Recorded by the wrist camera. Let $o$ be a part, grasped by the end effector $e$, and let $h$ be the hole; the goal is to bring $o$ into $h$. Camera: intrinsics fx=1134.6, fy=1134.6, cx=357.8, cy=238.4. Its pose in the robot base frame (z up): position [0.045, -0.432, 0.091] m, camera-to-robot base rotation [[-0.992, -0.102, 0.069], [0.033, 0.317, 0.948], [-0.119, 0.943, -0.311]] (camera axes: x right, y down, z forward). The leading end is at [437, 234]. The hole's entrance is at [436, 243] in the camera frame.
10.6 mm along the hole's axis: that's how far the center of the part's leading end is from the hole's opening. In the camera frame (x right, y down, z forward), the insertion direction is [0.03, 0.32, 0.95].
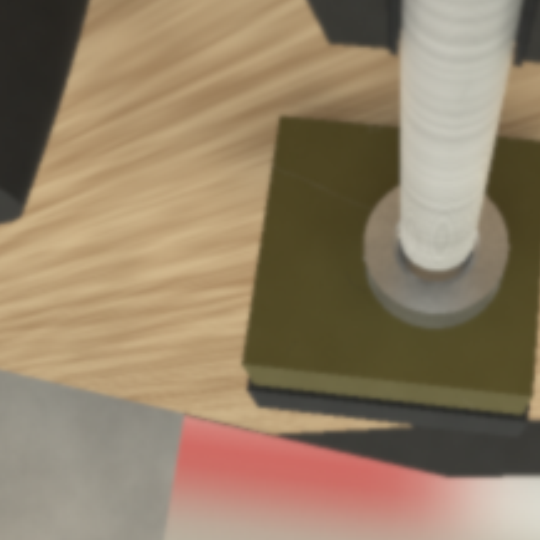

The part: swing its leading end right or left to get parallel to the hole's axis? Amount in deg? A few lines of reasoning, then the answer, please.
Leading end at [437, 234]
50 mm back along its center line: [450, 107]
If it were straight, that would be at [450, 108]
The difference has a component of 0.0 px left
At about 7.93 px/mm, that's 0.0 / 7.93 = 0.0 mm
Its rear end leans asin(0.0 / 50) = 0° that way
Answer: 0°
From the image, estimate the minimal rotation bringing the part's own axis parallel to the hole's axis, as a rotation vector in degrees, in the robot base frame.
[0, 0, 0]
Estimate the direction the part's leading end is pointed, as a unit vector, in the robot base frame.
[0.00, 1.00, 0.00]
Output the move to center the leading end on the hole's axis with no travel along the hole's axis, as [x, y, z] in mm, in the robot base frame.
[0.1, 0.0, -1.9]
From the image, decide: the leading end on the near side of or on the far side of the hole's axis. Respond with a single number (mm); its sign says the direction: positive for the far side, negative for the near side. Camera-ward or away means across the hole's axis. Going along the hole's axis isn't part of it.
-1.9
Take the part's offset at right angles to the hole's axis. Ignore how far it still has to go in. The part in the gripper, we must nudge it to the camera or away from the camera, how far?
Away from the camera, 1.9 mm.
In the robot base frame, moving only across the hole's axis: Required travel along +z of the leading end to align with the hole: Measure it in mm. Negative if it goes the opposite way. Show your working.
Move right ≈ -0.1 mm, along [-1.00, 0.00, 0.00]
Move to the far side ≈ 1.9 mm, along [0.00, 0.00, -1.00]
z: -0.1 × 0.0 + 1.9 × -1.0 = -1.9 mm
Answer: -1.9
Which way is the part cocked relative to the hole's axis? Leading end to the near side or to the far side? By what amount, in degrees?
0°
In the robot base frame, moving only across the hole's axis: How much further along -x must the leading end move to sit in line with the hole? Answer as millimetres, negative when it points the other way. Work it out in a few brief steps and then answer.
Move right ≈ -0.1 mm, along [-1.00, 0.00, 0.00]
Move to the far side ≈ 1.9 mm, along [0.00, 0.00, -1.00]
x: -0.1 × -1.0 + 1.9 × 0.0 = 0.1 mm
Answer: -0.1
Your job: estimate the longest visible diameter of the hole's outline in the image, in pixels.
75 px
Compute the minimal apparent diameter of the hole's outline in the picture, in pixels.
71 px
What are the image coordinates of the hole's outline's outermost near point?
[432, 279]
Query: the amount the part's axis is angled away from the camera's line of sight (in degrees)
19°
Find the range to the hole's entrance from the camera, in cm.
20.2 cm
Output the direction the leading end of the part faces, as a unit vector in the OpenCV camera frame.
[0.03, 0.32, 0.95]
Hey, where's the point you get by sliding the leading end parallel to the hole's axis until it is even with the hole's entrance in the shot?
[435, 253]
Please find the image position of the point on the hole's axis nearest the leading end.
[438, 224]
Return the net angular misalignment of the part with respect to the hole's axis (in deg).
0°
